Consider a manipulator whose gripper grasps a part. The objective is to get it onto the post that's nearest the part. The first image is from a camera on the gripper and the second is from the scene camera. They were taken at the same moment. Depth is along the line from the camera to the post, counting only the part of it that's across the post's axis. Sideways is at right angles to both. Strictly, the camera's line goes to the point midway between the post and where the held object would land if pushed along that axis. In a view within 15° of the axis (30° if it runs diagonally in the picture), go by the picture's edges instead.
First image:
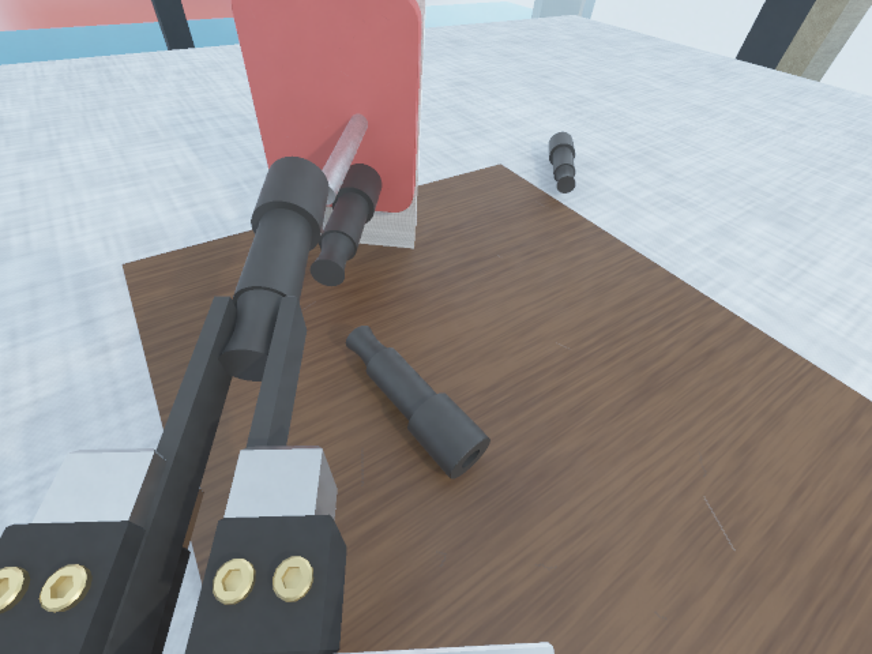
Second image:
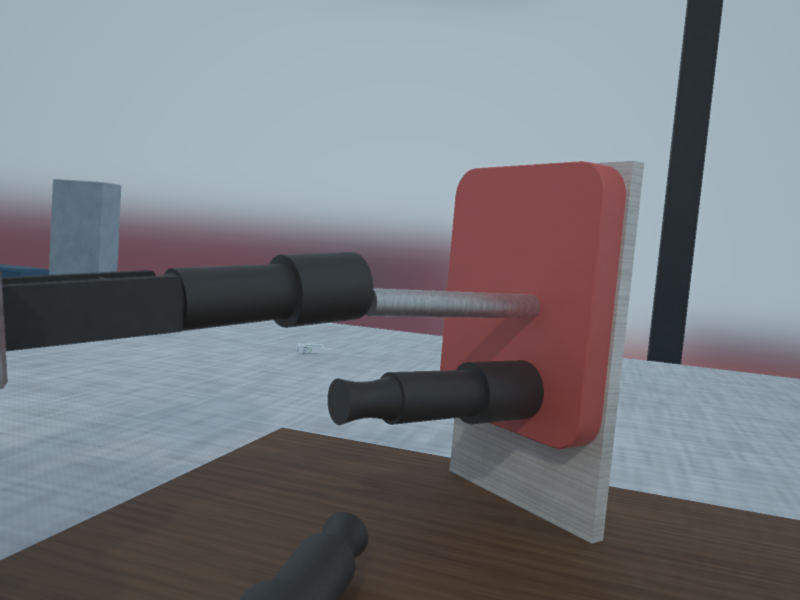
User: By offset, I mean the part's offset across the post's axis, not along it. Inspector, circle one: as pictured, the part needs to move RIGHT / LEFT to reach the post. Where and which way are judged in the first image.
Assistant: Right
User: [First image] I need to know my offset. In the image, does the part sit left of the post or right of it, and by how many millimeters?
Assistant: Left of it, 8 mm
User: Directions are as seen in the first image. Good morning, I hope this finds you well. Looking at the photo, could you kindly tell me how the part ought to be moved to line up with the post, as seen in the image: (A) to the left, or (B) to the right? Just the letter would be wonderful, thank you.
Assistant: B
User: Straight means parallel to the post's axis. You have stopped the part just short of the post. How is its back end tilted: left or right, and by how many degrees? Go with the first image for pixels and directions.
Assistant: Right, 8.6°
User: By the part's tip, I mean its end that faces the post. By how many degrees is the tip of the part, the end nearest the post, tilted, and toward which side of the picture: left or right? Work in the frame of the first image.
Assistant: 8.6° to the left
